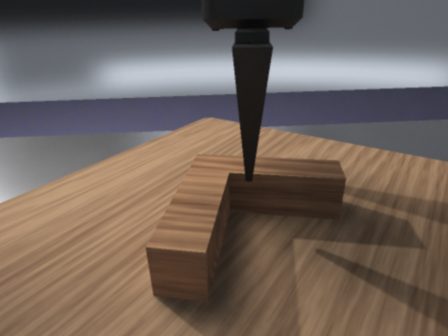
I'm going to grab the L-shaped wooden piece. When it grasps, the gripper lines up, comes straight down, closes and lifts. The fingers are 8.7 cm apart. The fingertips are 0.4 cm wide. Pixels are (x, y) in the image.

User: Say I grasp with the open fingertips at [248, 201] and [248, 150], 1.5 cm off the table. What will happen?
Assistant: It's held firmly, and lifts cleanly.
